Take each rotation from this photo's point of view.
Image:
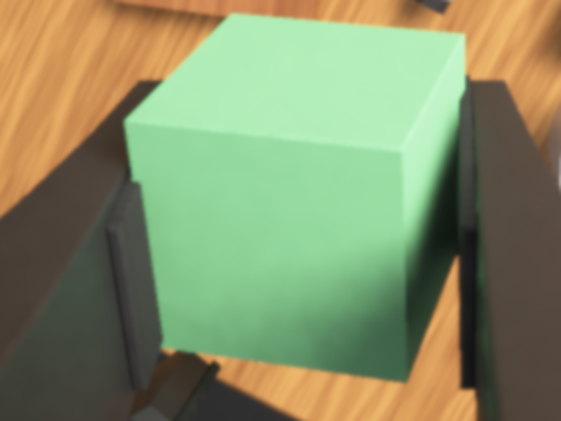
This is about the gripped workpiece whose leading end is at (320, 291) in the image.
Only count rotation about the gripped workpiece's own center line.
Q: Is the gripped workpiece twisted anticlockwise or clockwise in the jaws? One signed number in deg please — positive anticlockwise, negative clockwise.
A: -12.7

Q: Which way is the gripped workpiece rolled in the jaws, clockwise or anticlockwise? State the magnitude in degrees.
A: clockwise, 12.7 degrees
